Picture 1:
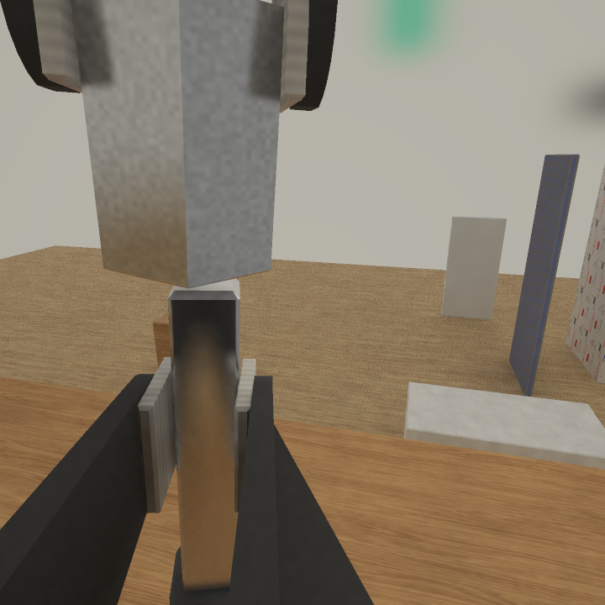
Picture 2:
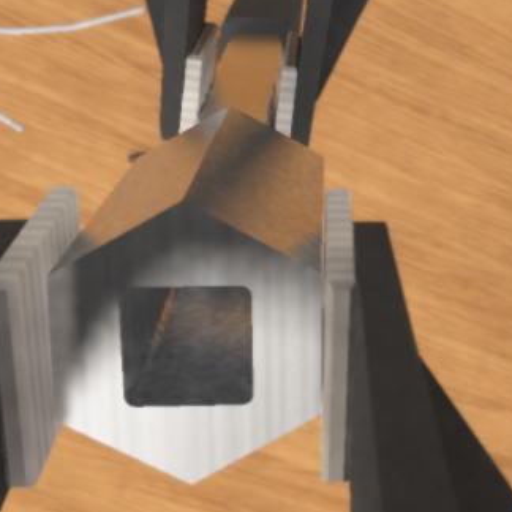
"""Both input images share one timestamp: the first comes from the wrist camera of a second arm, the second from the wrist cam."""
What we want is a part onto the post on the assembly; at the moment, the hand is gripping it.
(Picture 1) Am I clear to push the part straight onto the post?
Not yet. Tilt the part's tail end 6.2° farther from the camera, pivoting on its leading end. Turn it 2.6° clockwise, as seen from its tail end. Shift the part 2 mm right. Then push it straight on.
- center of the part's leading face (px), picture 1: (192, 255)
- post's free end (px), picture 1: (206, 282)
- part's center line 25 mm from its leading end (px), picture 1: (186, 46)
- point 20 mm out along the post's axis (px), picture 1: (202, 131)
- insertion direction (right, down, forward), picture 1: [-0.05, 0.94, 0.33]
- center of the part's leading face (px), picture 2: (233, 206)
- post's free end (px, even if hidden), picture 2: (221, 192)
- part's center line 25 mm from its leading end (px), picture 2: (196, 320)
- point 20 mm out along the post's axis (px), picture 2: (195, 289)
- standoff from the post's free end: 4 mm
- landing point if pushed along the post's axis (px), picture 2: (236, 190)
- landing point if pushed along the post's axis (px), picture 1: (193, 282)
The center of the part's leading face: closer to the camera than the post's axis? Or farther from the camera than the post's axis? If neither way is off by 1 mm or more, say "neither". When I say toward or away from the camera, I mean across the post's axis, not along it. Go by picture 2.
neither
